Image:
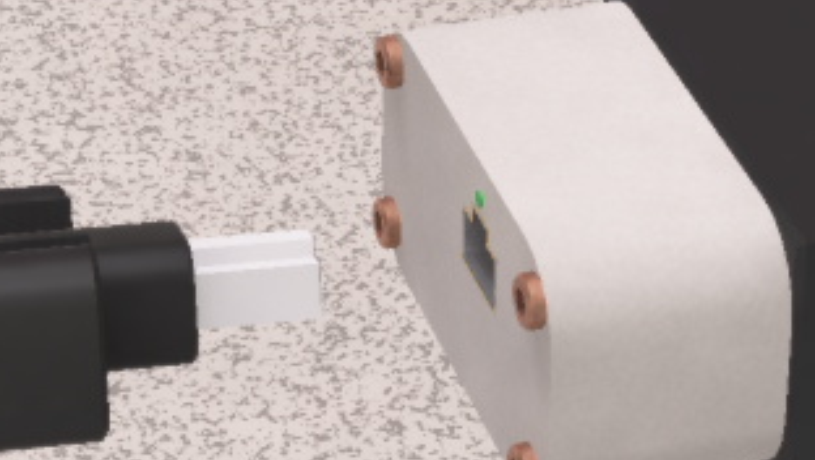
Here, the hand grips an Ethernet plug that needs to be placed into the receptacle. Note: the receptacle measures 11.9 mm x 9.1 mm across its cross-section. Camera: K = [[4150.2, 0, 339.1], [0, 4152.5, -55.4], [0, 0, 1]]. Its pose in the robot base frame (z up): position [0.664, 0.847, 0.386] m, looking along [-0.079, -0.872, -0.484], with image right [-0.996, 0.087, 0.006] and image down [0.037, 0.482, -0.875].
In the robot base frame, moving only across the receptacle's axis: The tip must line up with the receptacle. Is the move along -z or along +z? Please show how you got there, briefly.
Move down in the image ≈ 0.6 mm, along [-0.11, 0.56, -0.82]
Move farther from the camera ≈ -3.4 mm, along [0.16, -0.81, -0.57]
z: 0.6 × -0.82 + -3.4 × -0.57 = 1.4 mm
So: +z
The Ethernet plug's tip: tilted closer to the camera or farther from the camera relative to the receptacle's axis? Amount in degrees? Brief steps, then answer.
Tip at (313, 279)
20 mm back along its center line: (144, 294)
If it were straight, that would be at (147, 305)
The difference has a component of 2.8 px farther from the camera
At about 1.64 px/mm, that's 2.8 / 1.64 = 1.7 mm
Its back end leans asin(1.7 / 20) = 5° that way, so its tip points closer to the camera
So: closer, 5°
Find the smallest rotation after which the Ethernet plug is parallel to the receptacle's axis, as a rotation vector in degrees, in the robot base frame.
[0, 0, 6]
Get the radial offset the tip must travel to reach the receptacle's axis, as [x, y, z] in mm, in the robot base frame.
[-0.6, 3.1, 1.4]
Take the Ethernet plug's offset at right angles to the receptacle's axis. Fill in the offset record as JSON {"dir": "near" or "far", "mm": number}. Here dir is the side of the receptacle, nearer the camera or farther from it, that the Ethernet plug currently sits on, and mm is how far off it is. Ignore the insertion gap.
{"dir": "far", "mm": 3.4}
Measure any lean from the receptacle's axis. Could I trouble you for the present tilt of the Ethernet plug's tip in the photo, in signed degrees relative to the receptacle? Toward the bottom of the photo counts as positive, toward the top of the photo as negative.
+4°
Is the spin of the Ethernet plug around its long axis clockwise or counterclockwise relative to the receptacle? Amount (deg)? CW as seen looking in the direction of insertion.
counterclockwise, 20°
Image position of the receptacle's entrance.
(479, 259)
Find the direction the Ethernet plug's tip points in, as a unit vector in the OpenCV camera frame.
[0.98, -0.08, 0.16]
